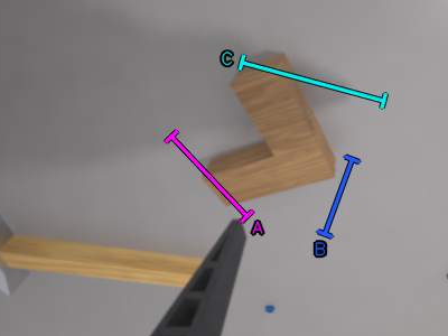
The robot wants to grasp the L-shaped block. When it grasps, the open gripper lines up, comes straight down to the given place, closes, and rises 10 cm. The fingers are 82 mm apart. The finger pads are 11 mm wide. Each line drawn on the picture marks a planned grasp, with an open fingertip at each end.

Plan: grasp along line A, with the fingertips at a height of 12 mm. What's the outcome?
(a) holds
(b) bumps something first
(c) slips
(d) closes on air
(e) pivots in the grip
a
